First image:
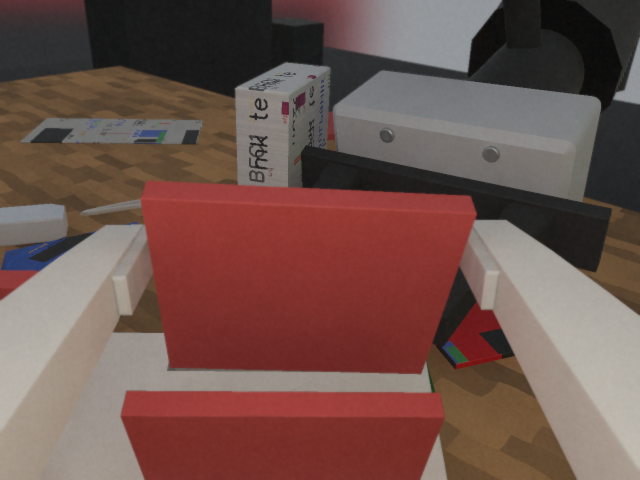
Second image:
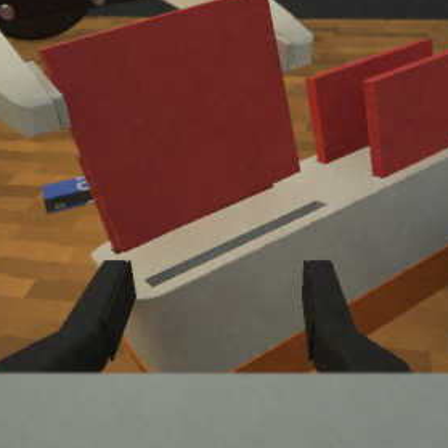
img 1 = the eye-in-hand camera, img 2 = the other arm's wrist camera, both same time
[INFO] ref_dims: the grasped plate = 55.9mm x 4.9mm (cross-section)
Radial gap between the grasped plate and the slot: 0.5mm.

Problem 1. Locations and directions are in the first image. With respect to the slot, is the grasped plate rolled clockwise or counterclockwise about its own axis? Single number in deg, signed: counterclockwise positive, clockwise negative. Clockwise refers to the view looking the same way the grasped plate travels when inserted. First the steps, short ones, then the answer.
Across its leading end, its midline runs from (171,358) to (419,365)
Matched to the slot, that would run from (171,359) to (419,365)
So it's rolled about 0°
Final answer: 0
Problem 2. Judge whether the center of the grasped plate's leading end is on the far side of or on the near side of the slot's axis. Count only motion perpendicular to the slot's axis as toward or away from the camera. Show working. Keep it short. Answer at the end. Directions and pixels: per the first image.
The first image: leading end at (297,362), slot at (286,361)
The second image: leading end at (215,207), slot at (241,239)
Let g be the gap along the axis, d the offset away from the first image's camera, and s the offset to the right in the first image
s ≈ 2.5 mm
In the first image it looks -0.2 mm out along the axis: 0.56 g + 0.83 d - 0.01 s = -0.2
In the second image it looks 10.4 mm out along the axis: 0.91 g - 0.38 d - 0.18 s = 10.4
Solving: g = 9.2 mm, d = -6.4 mm
Final answer: near side
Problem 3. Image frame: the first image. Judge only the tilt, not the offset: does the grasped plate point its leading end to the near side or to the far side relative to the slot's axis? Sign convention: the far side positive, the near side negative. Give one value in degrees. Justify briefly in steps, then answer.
Leading end at (297,362)
30 mm back along its center line: (305,271)
If it were straight, that would be at (300,272)
The difference has a component of 1.8 px to the far side
At about 3.9 px/mm, that's 1.8 / 3.9 = 0.5 mm
Its back end leans asin(0.5 / 30) = 1° that way, so its leading end points to the near side
Final answer: -1
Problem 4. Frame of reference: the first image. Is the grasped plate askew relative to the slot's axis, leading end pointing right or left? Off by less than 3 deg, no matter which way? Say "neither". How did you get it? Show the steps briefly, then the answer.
Leading end at (297,362)
30 mm back along its center line: (305,271)
If it were straight, that would be at (300,272)
The difference has a component of 4.4 px right
At about 5.27 px/mm, that's 4.4 / 5.27 = 0.8 mm
Its back end leans asin(0.8 / 30) = 2° that way, so its leading end points left
Final answer: neither
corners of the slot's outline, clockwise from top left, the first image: (170,350), (400,352), (403,372), (166,370)
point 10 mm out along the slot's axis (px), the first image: (287,336)
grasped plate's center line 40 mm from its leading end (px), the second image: (170,53)
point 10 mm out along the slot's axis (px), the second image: (233,206)
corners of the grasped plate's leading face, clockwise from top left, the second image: (118,247), (291,168), (300,171), (124,253)
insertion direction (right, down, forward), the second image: [0.20, 0.85, 0.48]
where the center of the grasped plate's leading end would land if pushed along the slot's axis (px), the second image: (223,237)
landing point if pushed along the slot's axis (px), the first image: (296,384)
